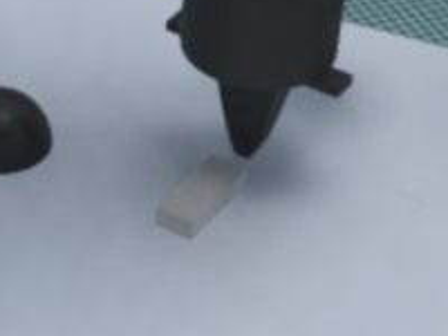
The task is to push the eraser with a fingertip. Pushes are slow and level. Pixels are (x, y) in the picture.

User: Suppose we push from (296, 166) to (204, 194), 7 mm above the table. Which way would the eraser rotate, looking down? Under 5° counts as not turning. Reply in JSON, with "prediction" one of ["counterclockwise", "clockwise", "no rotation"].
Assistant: {"prediction": "counterclockwise"}
